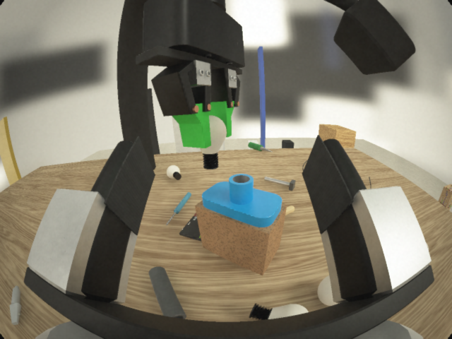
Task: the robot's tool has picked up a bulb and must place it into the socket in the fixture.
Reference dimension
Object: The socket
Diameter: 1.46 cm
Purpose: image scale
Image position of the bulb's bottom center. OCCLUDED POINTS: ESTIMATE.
[211, 167]
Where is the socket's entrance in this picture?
[241, 178]
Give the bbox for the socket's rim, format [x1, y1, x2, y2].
[232, 175, 249, 183]
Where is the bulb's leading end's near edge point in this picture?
[210, 169]
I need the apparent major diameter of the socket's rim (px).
17 px
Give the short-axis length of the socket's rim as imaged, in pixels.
8 px
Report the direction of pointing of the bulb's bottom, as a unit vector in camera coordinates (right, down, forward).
[0.02, 0.95, 0.32]
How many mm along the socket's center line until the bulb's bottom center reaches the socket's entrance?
6.2 mm
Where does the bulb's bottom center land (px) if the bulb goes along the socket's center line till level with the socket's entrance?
[211, 173]
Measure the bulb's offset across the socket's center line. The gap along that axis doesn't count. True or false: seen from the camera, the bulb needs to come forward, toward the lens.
True
